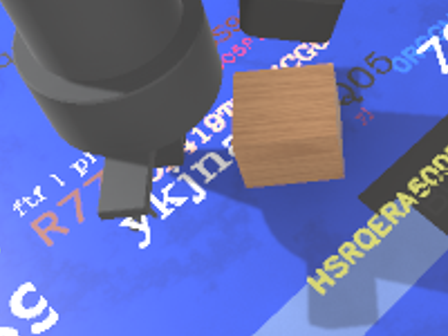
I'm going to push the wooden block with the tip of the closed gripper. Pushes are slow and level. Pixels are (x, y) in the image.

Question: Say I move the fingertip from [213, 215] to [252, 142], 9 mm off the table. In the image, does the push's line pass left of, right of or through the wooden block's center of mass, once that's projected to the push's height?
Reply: Left of it

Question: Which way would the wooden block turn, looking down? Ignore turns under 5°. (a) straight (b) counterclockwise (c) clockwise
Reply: c
